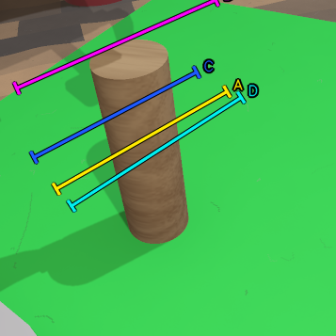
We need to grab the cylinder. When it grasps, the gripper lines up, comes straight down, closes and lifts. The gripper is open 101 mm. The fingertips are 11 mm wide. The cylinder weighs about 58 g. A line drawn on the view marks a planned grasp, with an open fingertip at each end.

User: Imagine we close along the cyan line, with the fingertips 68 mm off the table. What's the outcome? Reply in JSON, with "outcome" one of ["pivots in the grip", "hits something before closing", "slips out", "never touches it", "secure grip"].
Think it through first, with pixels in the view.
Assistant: Open fingertips: (71, 206) and (241, 97)
Way in: clear.
The fingers overlap it by 37 mm from their tips.
They meet a corner or a slope.
That's too steep for friction to hold.
Answer: {"outcome": "slips out"}
